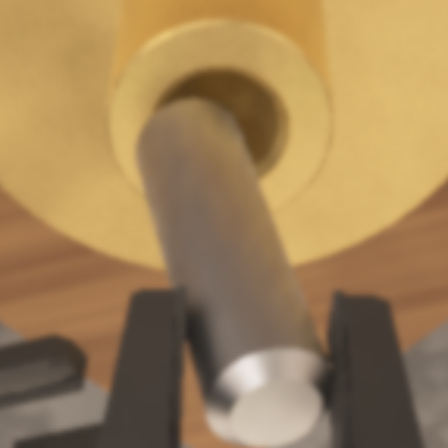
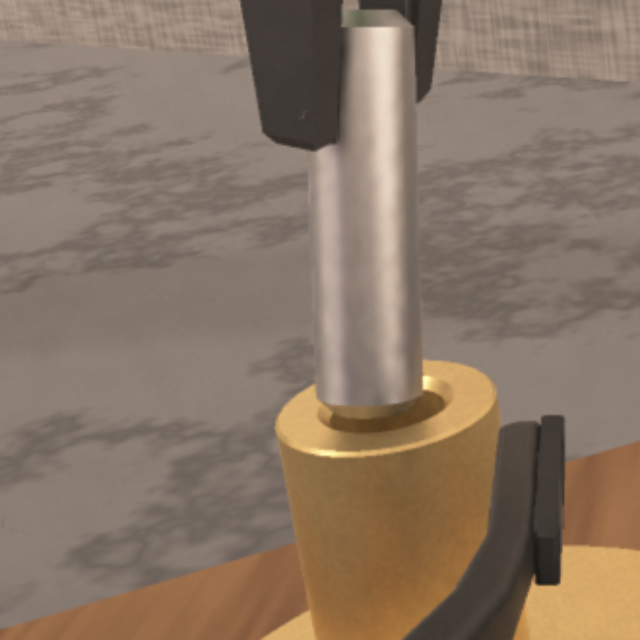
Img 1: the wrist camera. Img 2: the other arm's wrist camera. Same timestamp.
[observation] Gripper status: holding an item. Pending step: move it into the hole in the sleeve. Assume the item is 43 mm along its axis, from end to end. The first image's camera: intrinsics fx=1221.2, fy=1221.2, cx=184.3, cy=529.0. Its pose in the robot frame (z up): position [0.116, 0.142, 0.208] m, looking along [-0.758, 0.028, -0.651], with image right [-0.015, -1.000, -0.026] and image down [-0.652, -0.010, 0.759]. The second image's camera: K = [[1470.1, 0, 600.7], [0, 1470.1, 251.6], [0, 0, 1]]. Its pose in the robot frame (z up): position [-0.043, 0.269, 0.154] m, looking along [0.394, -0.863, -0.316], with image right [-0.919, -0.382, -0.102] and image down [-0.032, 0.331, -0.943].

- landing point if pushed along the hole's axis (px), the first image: [185, 134]
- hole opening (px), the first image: [219, 131]
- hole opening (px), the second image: [386, 402]
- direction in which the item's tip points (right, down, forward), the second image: [0.01, 0.99, 0.13]
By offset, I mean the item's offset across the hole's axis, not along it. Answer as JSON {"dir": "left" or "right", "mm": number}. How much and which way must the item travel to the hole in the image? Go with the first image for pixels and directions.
{"dir": "right", "mm": 3.8}
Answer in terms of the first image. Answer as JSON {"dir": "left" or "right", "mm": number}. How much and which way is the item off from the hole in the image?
{"dir": "left", "mm": 3.8}
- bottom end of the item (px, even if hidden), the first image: [184, 139]
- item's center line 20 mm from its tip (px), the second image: [364, 227]
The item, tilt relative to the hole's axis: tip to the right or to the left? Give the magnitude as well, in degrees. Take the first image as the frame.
12° left
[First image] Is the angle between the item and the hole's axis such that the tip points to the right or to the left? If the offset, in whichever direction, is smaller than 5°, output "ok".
left
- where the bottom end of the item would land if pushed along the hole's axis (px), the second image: [371, 417]
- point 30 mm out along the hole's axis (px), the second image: [343, 143]
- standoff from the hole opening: 1.0 mm
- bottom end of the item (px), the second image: [370, 409]
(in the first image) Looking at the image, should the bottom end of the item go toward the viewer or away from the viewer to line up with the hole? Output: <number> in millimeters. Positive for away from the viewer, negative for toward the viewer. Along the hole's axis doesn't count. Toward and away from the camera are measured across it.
-0.6
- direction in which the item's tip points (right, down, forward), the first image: [-0.18, -0.75, 0.63]
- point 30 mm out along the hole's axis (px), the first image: [217, 308]
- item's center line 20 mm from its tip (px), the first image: [222, 251]
